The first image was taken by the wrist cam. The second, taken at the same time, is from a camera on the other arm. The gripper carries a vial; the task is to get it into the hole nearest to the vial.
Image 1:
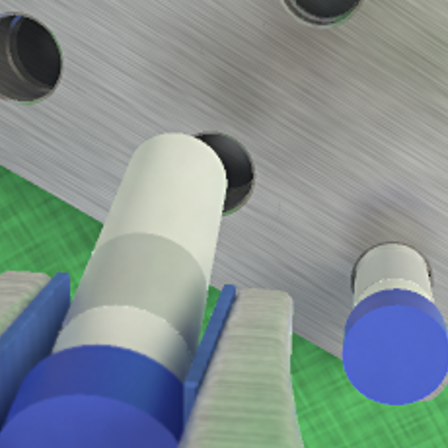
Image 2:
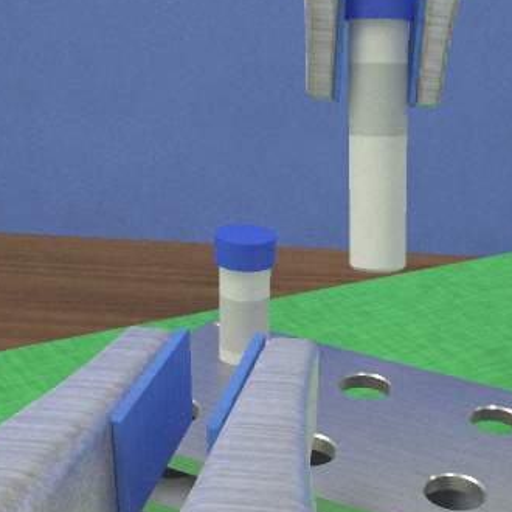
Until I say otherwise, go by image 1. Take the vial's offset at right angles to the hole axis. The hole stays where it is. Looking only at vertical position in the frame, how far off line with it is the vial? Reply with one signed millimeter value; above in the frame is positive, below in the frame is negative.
+8.8 mm

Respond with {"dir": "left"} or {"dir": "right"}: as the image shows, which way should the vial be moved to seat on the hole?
{"dir": "left"}

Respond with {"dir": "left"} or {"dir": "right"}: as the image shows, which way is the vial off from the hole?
{"dir": "right"}

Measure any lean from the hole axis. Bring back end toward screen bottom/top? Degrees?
Toward screen top, 10°

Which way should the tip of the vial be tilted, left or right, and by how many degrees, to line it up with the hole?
Right, 3 degrees

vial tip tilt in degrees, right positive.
-3
